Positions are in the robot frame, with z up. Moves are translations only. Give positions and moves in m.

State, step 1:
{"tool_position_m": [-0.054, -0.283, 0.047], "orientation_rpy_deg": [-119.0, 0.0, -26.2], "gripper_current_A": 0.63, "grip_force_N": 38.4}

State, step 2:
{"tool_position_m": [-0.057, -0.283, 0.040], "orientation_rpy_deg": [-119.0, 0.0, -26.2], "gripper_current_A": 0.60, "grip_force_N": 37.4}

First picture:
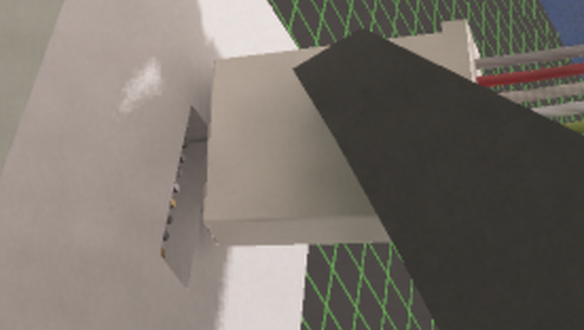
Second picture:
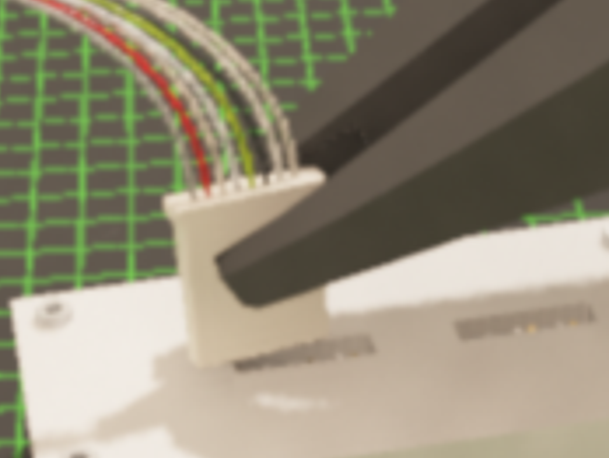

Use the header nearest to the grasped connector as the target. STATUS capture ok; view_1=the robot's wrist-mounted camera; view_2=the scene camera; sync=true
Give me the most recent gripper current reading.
0.60 A
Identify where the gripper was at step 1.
[-0.054, -0.283, 0.047]
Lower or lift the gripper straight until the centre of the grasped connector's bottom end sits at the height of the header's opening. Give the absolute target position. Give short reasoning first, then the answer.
Now at [-0.057, -0.283, 0.040]
Move by [0.000, 0.000, -0.002]
x: -0.057 + 0.000 = -0.057
y: -0.283 + 0.000 = -0.283
z: 0.040 - 0.002 = 0.038
So: [-0.057, -0.283, 0.038]
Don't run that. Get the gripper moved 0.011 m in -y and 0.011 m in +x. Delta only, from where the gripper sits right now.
[0.011, -0.011, 0.000]
